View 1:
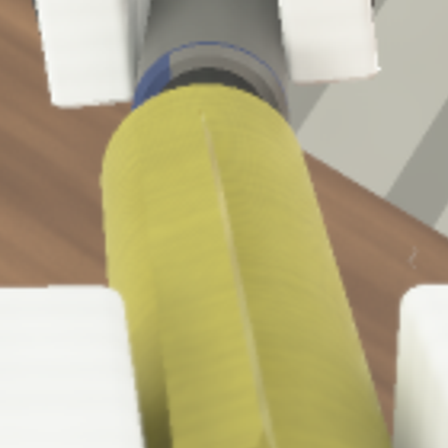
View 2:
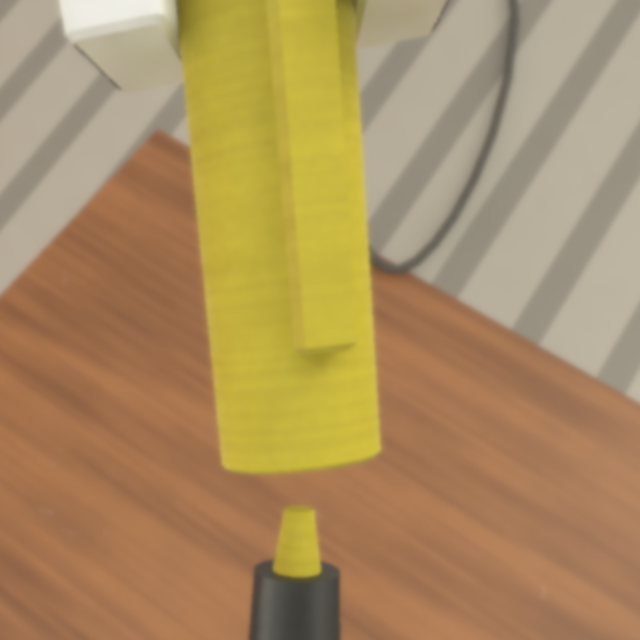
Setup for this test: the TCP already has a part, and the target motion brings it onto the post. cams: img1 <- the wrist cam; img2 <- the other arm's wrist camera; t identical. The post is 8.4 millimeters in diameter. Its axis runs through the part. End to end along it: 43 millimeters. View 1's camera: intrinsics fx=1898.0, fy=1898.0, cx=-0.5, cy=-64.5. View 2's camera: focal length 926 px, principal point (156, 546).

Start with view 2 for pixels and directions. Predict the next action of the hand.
Swing the part's rear end 7° right, pivoting on its leading end. Move the part 0.44 cm away from the camera. Then guide it straight on.
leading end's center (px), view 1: (202, 176)
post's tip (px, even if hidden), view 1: (202, 204)
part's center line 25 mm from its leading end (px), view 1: (243, 395)
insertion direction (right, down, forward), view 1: [0.14, -0.30, 0.94]
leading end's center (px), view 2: (300, 459)
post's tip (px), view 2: (299, 508)
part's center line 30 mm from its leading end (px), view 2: (267, 55)
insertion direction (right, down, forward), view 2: [0.00, 0.96, 0.26]
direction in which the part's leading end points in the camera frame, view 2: [0.12, 0.97, 0.23]
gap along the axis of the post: 0.51 cm
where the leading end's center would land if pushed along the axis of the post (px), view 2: (298, 520)
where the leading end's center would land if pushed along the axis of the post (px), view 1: (205, 142)
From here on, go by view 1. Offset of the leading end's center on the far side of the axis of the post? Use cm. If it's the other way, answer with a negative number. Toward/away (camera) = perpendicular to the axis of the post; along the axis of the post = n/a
-0.44
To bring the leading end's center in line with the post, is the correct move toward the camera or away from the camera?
away
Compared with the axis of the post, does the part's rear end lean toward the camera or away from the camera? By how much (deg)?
0°
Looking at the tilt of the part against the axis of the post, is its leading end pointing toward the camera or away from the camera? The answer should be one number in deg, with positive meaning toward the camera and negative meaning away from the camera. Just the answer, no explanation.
0
